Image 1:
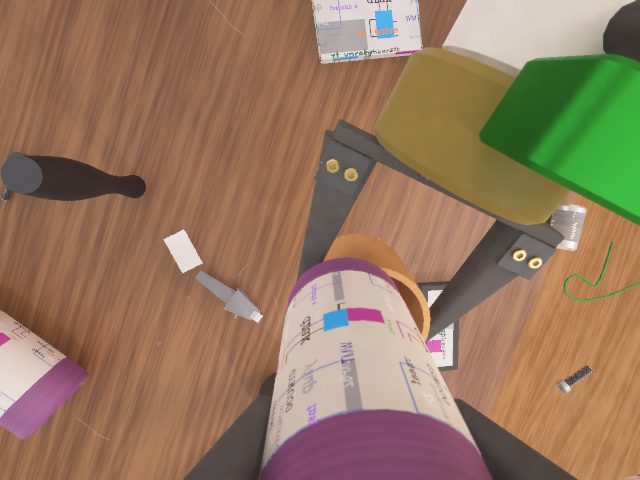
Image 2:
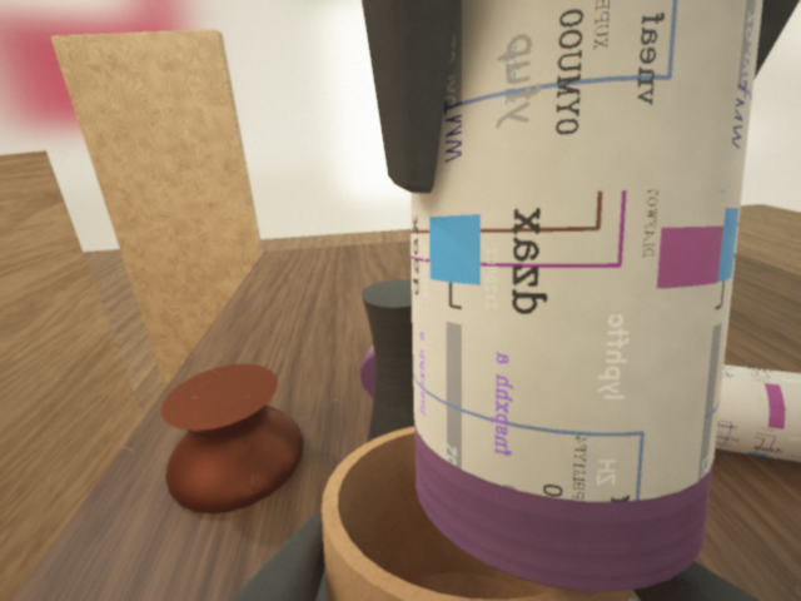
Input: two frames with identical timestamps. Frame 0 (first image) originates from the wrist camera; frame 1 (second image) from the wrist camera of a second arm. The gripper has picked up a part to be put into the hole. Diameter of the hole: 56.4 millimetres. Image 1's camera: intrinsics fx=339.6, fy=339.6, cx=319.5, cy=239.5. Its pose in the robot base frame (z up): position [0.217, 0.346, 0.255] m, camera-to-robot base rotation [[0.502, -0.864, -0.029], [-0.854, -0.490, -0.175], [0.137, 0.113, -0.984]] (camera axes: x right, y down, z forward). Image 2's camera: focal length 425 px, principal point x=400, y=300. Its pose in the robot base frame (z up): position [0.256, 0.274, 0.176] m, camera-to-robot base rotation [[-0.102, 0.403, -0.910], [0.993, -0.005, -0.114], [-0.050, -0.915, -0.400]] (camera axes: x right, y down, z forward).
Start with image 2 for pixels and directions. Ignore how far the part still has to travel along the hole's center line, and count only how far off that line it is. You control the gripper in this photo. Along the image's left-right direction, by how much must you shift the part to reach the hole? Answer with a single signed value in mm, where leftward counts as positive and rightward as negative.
+15.5 mm

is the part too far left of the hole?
no

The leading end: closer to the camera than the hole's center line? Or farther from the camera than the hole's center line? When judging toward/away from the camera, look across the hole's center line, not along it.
Closer

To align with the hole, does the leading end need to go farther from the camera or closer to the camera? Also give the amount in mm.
Farther, 1.8 mm

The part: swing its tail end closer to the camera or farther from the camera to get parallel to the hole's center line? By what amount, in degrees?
0°

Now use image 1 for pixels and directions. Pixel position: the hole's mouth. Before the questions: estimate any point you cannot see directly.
x=365, y=326

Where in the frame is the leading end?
x=343, y=308

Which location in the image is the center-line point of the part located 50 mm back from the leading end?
x=355, y=386

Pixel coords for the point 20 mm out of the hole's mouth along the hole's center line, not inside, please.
x=371, y=352

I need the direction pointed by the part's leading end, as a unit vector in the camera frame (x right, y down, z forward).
[-0.01, -0.32, 0.95]

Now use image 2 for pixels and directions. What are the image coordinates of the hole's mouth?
x=468, y=487

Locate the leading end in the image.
x=545, y=491

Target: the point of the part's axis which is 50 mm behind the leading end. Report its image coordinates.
x=554, y=242

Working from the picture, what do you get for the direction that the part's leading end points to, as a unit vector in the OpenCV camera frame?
[0.02, 0.99, 0.17]

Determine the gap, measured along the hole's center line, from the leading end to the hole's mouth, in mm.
2.6 mm

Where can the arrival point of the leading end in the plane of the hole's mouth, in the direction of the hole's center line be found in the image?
x=545, y=502

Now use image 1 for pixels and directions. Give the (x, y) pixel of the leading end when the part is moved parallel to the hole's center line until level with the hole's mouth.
x=343, y=305
